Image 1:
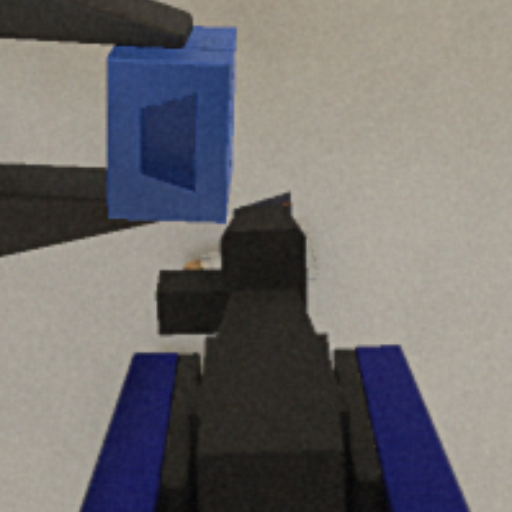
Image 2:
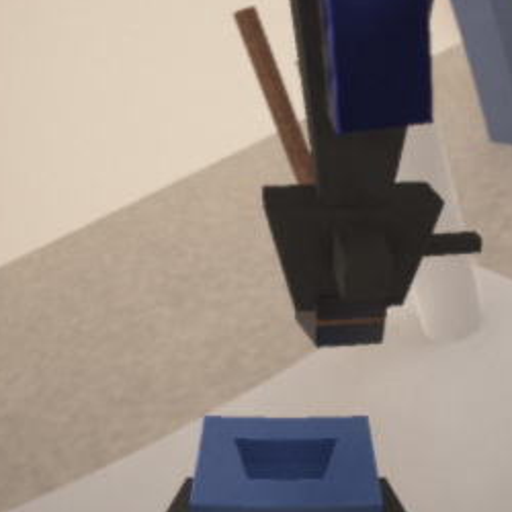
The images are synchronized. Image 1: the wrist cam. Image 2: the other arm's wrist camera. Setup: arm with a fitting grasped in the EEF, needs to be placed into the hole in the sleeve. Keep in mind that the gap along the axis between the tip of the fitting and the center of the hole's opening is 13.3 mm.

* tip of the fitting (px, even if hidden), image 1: (263, 239)
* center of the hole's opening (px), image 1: (167, 143)
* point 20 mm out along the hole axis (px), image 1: (152, 193)
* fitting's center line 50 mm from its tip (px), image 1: (270, 452)
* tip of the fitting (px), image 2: (345, 332)
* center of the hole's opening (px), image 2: (286, 457)
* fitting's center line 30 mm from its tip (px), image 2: (352, 159)
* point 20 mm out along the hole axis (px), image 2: (286, 360)
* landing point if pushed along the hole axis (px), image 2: (341, 391)
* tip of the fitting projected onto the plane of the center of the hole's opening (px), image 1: (264, 203)
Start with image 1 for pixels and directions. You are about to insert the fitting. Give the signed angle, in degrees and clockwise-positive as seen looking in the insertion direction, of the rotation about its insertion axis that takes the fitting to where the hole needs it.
+4°
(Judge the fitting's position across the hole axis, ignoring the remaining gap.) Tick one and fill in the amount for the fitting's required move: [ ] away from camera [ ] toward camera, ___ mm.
Toward camera, 7.7 mm
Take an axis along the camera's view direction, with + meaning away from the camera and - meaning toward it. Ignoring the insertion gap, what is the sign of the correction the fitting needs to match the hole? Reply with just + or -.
-
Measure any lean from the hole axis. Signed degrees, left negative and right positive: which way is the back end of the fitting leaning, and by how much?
+2°
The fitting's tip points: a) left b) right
a
